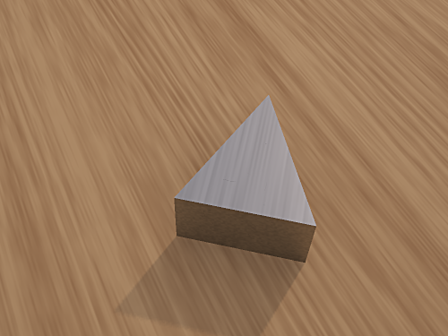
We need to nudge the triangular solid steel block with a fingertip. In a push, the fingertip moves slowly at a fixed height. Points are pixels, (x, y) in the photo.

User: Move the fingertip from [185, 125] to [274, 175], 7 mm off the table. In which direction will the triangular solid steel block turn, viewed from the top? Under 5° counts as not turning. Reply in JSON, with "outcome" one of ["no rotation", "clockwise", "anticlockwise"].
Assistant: {"outcome": "clockwise"}
